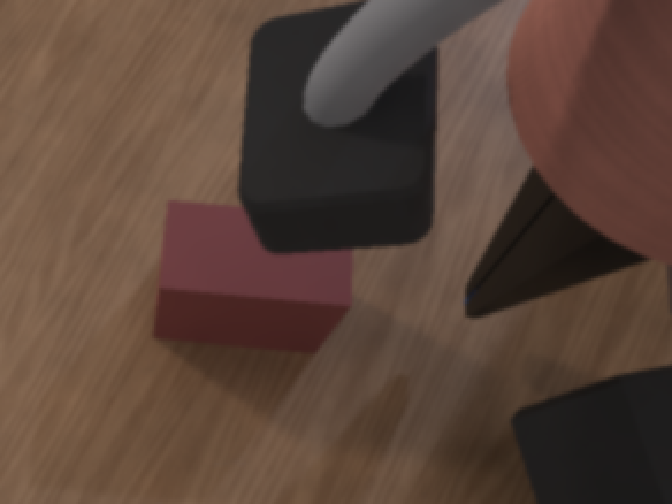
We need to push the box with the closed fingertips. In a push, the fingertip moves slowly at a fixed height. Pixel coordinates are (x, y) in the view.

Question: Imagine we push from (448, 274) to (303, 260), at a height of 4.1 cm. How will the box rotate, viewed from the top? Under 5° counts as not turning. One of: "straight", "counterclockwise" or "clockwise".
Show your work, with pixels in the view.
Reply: In the view, it goes mostly left.
The center of mass is at (246, 281). Projected to the push's height, it's at (255, 257).
The push's line passes through the center of mass.
Pushing left, through the center of mass, slides it with almost no turn.
Answer: straight
